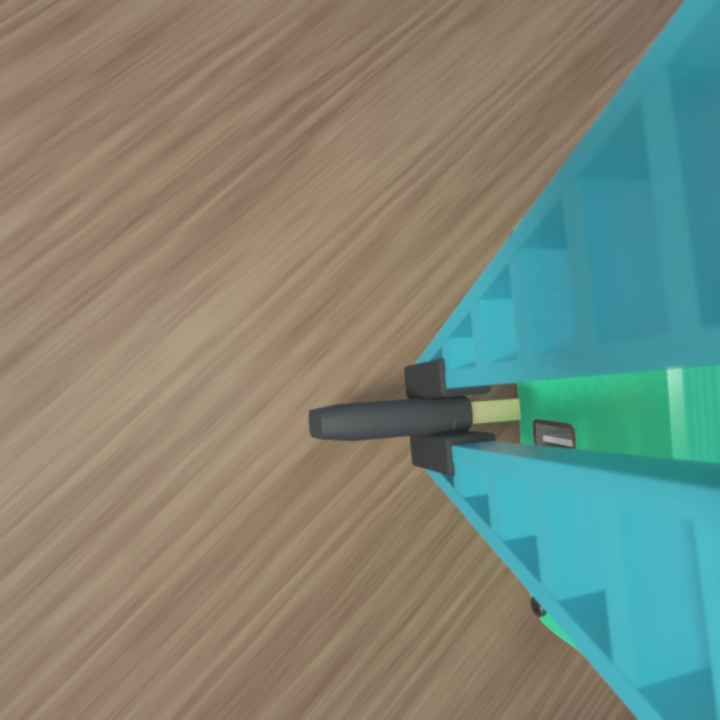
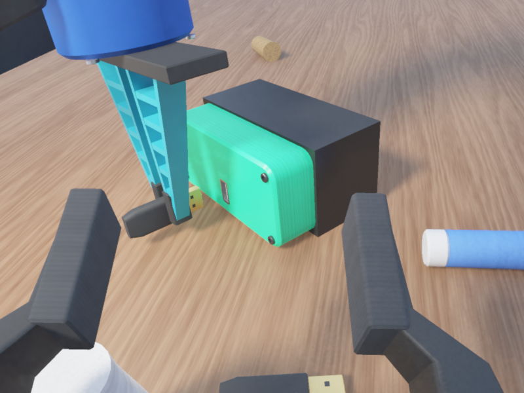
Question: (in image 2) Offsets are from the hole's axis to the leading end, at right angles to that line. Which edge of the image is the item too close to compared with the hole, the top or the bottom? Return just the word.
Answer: top
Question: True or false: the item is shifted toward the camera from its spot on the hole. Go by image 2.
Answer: False
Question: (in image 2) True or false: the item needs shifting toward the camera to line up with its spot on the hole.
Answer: True
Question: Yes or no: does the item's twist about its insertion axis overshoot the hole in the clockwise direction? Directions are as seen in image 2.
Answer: No
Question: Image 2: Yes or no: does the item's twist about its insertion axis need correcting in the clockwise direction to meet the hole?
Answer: Yes
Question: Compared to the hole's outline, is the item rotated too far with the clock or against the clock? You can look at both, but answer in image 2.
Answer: against
